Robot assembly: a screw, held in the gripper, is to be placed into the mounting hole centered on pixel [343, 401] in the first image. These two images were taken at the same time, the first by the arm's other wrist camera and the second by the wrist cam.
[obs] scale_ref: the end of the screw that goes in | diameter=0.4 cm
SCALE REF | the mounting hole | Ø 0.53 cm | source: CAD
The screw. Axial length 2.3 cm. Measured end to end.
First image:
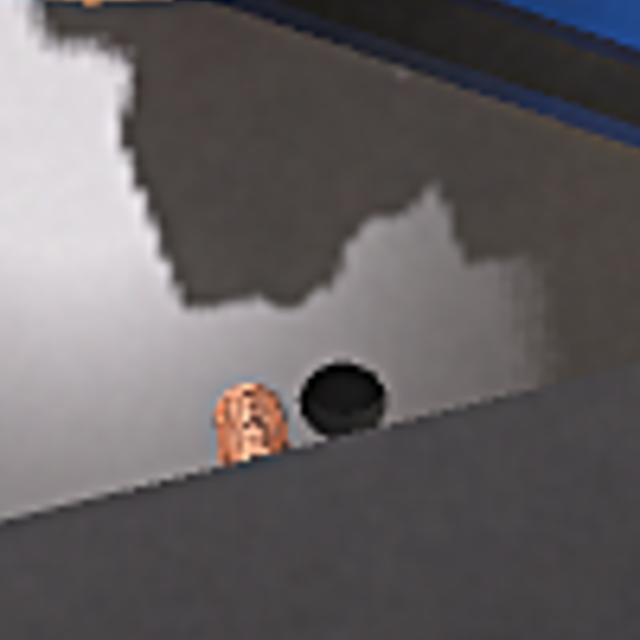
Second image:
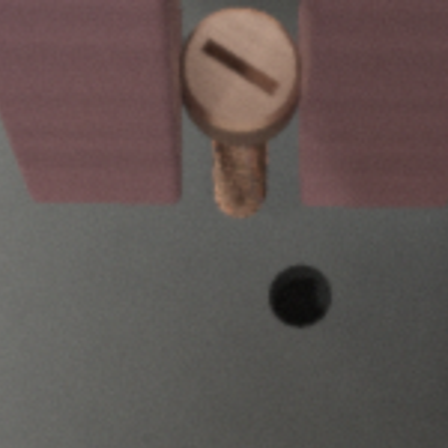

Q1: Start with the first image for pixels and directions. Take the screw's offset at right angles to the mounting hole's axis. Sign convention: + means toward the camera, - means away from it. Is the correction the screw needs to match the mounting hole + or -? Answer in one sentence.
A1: The correction is -.
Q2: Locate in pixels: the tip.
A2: (250, 413)
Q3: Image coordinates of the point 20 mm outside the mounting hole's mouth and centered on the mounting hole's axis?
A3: (330, 569)
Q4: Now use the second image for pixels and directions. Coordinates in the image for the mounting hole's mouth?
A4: (300, 296)
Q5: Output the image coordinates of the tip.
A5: (240, 193)
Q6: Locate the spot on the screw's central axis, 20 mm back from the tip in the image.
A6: (240, 86)
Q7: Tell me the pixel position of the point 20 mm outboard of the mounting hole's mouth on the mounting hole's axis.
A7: (278, 214)
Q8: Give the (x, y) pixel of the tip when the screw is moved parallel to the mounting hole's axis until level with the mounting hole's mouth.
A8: (254, 235)
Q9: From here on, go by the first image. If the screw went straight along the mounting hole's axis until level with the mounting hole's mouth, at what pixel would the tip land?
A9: (260, 337)
